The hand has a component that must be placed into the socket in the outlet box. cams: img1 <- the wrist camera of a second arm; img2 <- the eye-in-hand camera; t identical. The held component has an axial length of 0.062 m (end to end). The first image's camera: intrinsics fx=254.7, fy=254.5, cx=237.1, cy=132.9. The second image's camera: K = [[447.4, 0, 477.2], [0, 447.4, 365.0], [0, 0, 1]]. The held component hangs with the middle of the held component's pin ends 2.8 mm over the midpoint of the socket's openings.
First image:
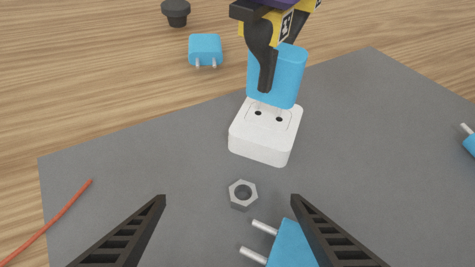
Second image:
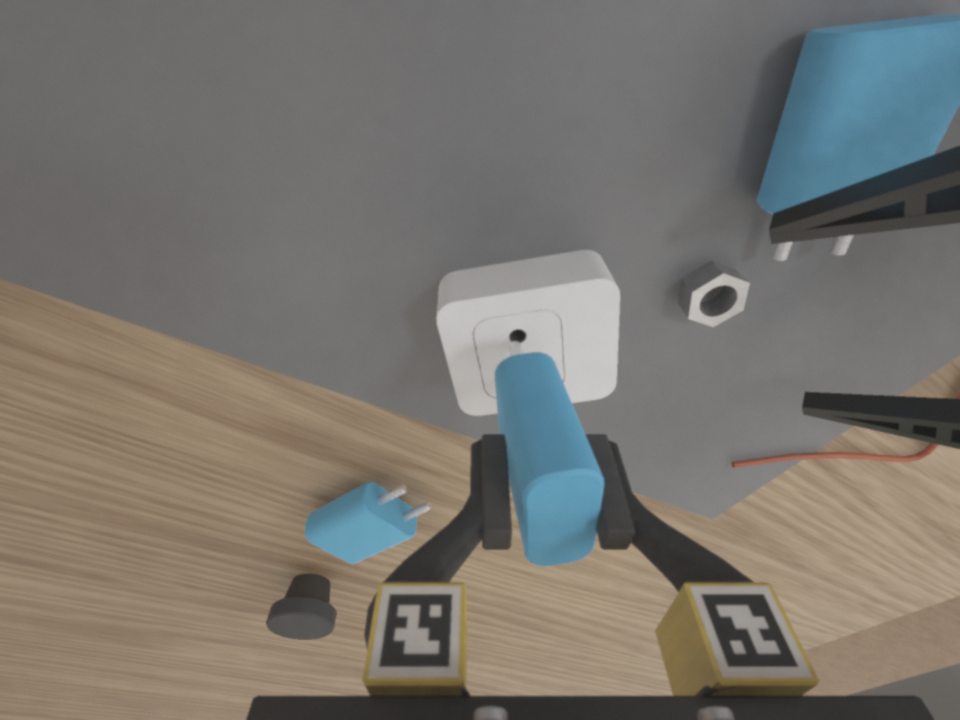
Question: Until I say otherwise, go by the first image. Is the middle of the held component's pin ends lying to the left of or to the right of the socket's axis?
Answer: left
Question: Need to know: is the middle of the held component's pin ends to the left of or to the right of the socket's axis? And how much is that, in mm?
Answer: 1 mm left
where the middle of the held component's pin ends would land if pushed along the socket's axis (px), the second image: (514, 362)
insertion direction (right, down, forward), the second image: [-0.03, -0.63, 0.78]
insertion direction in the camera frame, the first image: [-0.05, 0.68, 0.73]
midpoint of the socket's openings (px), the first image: (268, 116)
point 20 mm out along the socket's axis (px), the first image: (272, 98)
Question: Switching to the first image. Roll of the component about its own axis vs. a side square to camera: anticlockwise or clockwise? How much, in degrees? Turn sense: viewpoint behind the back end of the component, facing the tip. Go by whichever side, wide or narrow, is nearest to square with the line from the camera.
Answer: 14.6° clockwise
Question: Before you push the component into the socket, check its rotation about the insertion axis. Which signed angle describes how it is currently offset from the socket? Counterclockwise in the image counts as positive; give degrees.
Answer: -4.5°
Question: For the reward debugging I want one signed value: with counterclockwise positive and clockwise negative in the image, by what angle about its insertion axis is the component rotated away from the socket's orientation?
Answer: -4.5°
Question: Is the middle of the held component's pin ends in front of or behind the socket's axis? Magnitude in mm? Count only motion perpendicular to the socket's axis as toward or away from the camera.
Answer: 3 mm behind
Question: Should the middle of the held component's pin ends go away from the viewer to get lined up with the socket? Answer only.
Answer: no
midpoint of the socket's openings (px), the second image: (520, 358)
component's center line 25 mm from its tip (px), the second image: (530, 417)
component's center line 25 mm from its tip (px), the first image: (271, 89)
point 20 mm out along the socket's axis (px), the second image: (527, 396)
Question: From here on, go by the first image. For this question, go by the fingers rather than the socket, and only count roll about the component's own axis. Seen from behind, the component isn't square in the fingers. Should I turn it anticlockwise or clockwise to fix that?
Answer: clockwise
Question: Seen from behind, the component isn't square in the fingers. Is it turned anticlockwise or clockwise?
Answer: anticlockwise
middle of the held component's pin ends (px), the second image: (515, 367)
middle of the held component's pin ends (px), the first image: (267, 111)
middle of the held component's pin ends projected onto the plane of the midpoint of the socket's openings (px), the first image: (267, 113)
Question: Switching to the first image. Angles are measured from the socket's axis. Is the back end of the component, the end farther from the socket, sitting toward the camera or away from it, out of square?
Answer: Toward the camera
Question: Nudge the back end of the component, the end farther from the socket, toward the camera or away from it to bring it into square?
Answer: Away from it
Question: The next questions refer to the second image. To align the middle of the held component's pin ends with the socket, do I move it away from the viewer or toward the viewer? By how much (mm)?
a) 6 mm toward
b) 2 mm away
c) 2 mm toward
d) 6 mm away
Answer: c
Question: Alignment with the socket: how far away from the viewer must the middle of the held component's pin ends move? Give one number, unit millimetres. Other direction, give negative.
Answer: -2
